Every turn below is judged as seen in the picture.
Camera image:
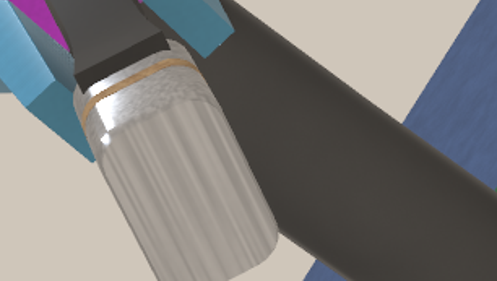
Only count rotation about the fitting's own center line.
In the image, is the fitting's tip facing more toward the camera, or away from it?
Toward
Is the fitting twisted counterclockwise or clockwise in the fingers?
Clockwise
